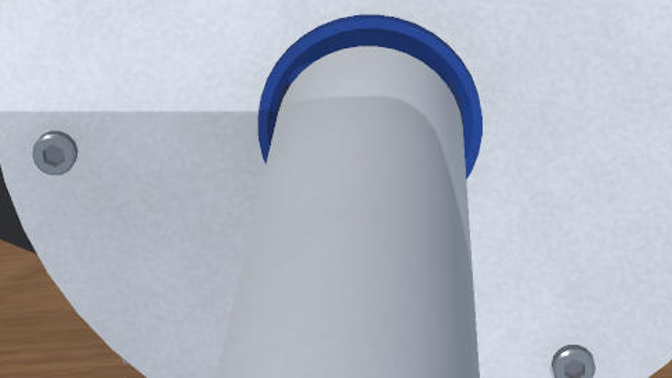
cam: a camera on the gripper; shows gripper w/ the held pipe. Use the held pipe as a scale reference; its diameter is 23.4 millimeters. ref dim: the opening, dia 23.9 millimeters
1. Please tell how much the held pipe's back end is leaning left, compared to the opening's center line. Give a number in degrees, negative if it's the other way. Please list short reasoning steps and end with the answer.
Tip at (369, 133)
50 mm back along its center line: (350, 356)
If it were straight, that would be at (371, 321)
The difference has a component of 21.3 px left
At about 10.9 px/mm, that's 21.3 / 10.9 = 2.0 mm
Its back end leans asin(2.0 / 50) = 2° that way, so its tip points right
=> 2

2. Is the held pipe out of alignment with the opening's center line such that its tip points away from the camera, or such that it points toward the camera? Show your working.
Tip at (369, 133)
50 mm back along its center line: (350, 356)
If it were straight, that would be at (371, 321)
The difference has a component of 36.0 px away from the camera
At about 9.95 px/mm, that's 36.0 / 9.95 = 3.6 mm
Its back end leans asin(3.6 / 50) = 4° that way, so its tip points toward the camera
=> Toward

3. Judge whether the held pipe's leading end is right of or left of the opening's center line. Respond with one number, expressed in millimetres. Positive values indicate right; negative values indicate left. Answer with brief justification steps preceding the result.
Tip at (369, 133), opening at (369, 127)
Gap along the axis ≈ 2.3 mm
Pushed straight in, it lands at (369, 127)
Its miss has a component of 0.7 px left
Scale that way ≈ 7.91 px/mm
Offset = 0.7 / 7.91 = 0.1 mm
=> -0.1

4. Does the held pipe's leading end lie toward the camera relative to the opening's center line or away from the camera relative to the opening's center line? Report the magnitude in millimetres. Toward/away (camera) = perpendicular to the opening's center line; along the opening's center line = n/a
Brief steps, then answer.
Tip at (369, 133), opening at (369, 127)
Gap along the axis ≈ 2.3 mm
Pushed straight in, it lands at (369, 127)
Its miss has a component of 0.2 px away from the camera
Scale that way ≈ 7.49 px/mm
Offset = 0.2 / 7.49 = 0.0 mm
=> 0.0 mm

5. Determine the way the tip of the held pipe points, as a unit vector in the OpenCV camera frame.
[0.06, -0.31, 0.95]
